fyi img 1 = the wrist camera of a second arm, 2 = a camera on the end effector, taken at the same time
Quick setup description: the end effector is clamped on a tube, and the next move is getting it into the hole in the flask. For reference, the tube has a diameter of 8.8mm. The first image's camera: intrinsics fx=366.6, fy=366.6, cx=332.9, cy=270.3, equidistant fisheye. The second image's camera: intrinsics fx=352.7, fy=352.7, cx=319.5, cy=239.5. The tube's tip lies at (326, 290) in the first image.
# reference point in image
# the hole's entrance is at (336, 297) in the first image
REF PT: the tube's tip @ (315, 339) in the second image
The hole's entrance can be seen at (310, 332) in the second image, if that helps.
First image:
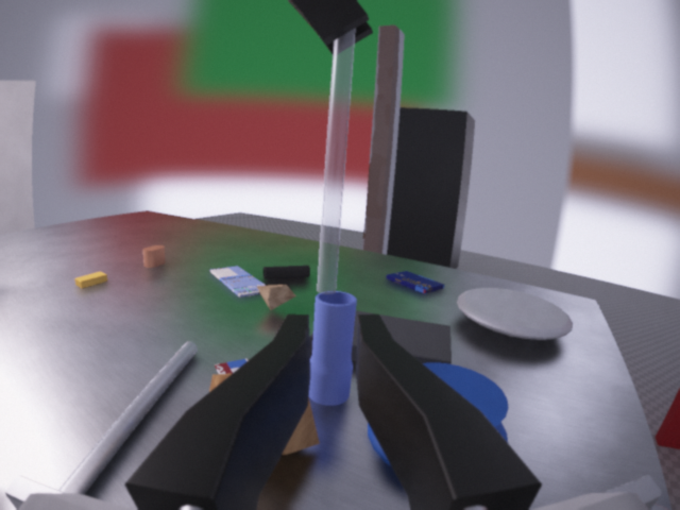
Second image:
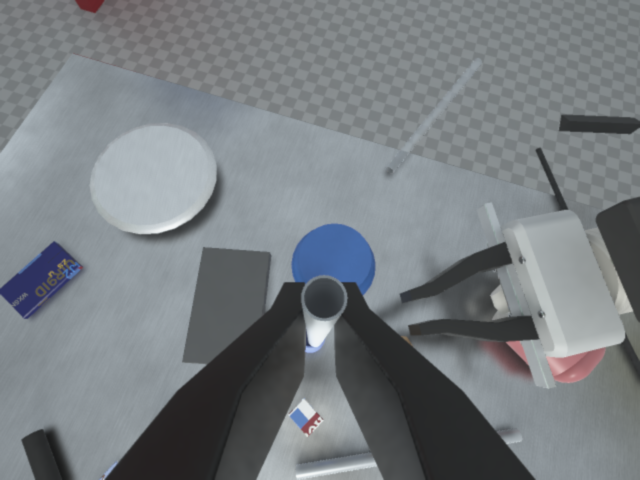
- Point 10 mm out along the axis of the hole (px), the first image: (337, 278)
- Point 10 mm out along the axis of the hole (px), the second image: (310, 331)
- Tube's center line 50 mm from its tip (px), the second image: (316, 334)
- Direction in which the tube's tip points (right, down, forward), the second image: [-0.02, 0.32, 0.95]
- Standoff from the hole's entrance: 4 mm
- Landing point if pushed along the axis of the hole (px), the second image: (315, 339)
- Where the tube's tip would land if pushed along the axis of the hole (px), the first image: (325, 298)

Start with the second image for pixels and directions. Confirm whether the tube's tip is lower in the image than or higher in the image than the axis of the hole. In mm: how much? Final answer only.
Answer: Lower, 4 mm
